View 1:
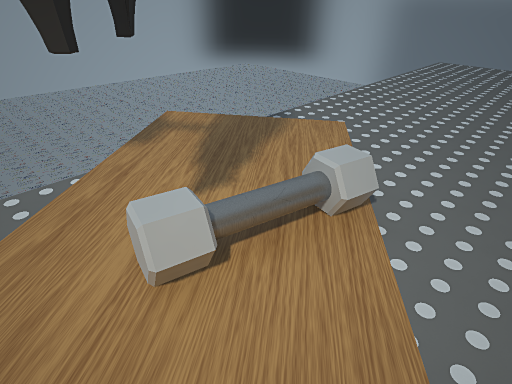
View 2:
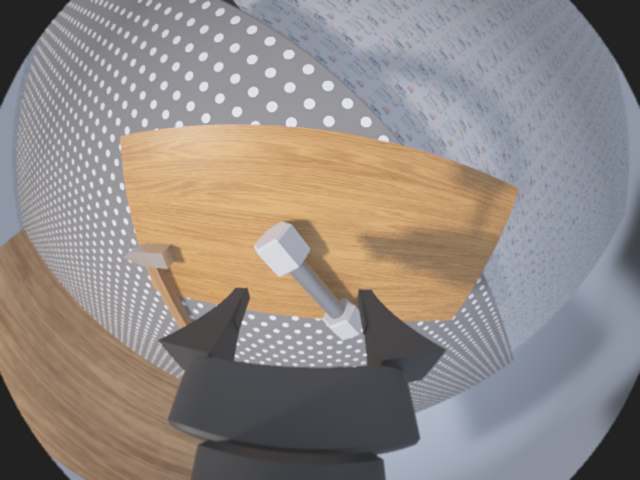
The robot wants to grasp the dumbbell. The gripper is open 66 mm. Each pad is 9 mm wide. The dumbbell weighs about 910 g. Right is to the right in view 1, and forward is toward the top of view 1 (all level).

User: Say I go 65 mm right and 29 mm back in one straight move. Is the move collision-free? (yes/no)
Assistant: yes
